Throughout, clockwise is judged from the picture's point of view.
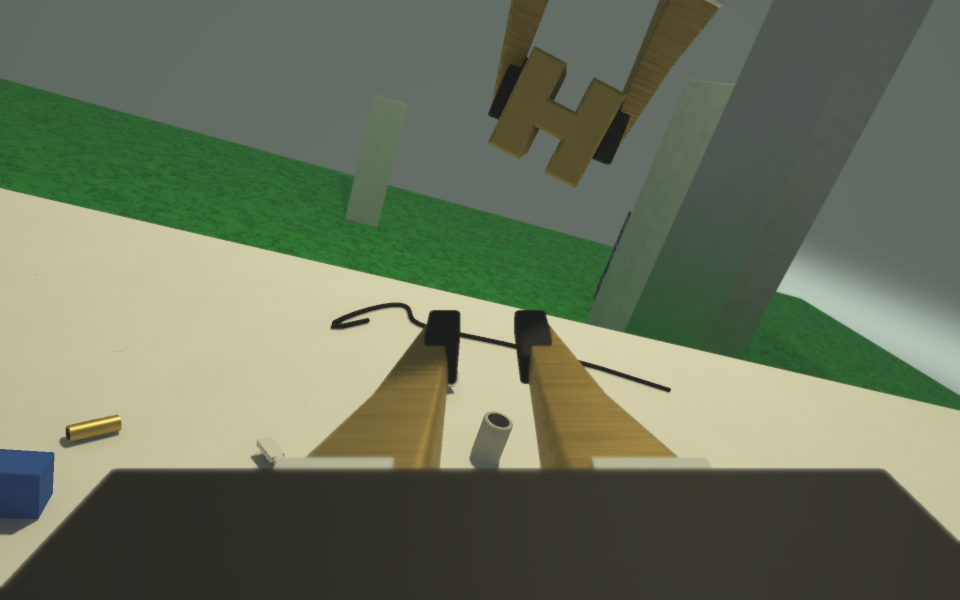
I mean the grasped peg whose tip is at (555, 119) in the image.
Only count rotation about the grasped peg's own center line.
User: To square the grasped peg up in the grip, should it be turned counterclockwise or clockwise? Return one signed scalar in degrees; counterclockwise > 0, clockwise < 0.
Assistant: 4
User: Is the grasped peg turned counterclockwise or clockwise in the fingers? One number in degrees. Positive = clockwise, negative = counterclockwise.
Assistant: 4
